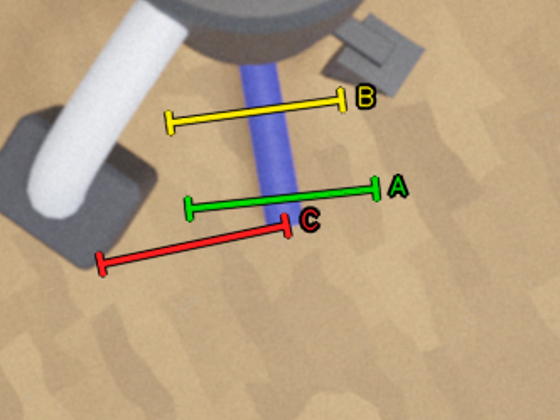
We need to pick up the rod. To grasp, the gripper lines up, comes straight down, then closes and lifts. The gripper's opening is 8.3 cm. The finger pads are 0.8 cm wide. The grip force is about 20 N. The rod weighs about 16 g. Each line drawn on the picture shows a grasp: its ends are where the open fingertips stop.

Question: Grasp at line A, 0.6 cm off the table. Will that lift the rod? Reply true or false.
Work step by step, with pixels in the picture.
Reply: Open fingertips: (188, 208) and (375, 188)
Way in: clear.
The fingers overlap it by 1.1 cm from their tips.
Width at the pads: 1.7 cm
Once gripped, the pads press on it head-on.
Weight: about 16 g
Center of mass: (269, 133), 2.9 cm horizontally from the middle of where it's gripped
The pads can hold that.
Answer: true
